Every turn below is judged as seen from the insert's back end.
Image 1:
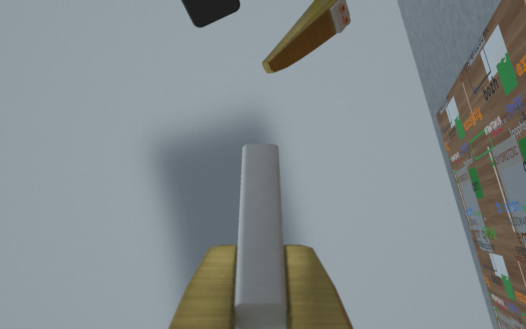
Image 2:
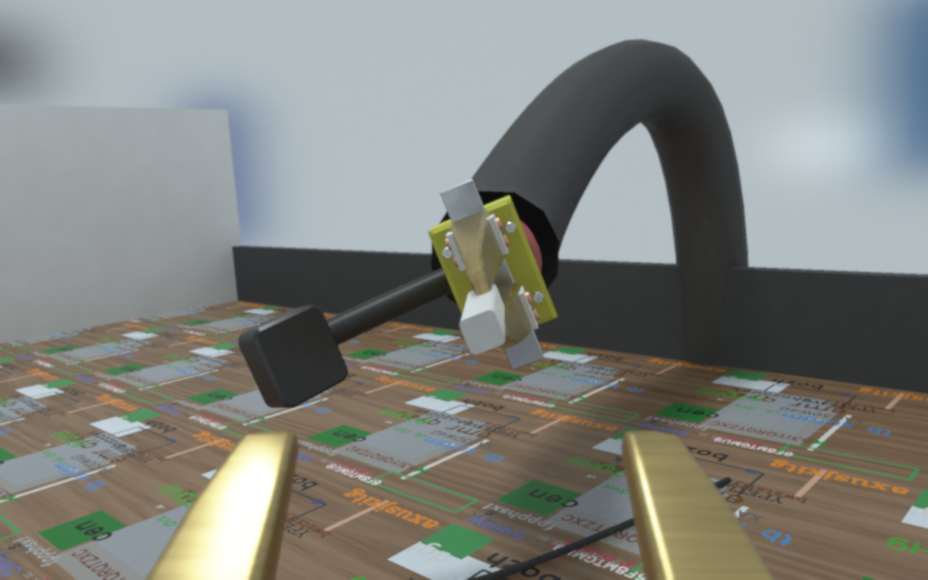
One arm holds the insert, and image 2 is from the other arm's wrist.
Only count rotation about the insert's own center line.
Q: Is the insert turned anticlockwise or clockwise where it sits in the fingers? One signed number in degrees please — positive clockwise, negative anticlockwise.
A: 0
